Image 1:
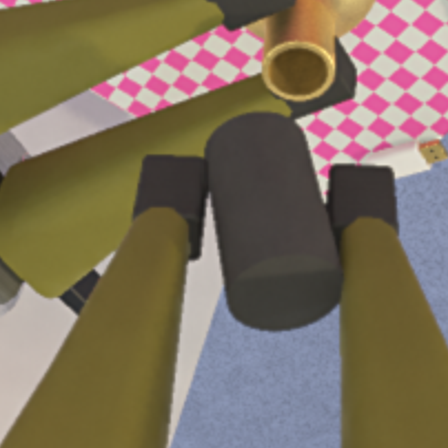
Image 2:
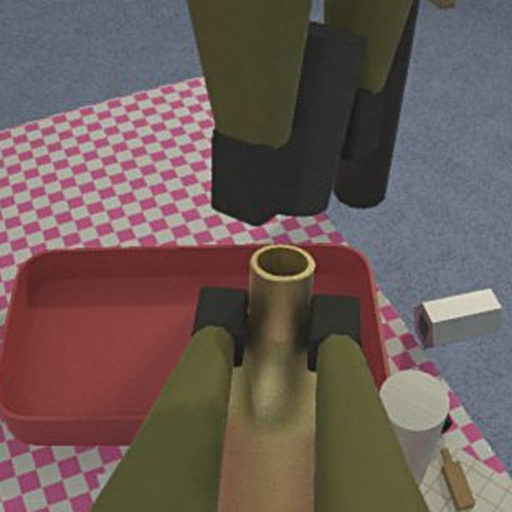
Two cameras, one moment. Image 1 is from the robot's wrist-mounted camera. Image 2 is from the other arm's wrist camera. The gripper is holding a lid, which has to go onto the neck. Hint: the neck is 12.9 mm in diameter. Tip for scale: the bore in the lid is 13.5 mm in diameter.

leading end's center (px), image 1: (255, 150)
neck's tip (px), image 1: (298, 72)
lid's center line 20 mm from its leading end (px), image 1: (274, 239)
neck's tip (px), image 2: (282, 261)
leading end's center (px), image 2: (281, 197)
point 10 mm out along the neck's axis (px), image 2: (285, 219)
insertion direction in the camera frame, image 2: [-0.07, 0.77, 0.64]
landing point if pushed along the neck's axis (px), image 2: (274, 281)
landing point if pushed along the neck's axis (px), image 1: (260, 82)
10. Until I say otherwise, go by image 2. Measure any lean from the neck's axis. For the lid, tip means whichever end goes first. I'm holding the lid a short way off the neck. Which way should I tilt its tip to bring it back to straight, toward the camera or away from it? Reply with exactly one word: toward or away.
away
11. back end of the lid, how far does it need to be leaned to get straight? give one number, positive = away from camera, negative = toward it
-8°
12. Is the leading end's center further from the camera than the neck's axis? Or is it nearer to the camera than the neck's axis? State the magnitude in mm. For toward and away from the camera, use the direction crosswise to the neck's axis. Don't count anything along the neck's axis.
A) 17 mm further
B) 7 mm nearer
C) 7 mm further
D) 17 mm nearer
B
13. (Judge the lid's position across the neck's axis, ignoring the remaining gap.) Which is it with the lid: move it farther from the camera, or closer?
Move it farther from the camera, 7 mm.
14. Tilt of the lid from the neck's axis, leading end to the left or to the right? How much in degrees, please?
7° left
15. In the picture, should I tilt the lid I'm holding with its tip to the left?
No
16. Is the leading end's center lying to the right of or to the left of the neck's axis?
left
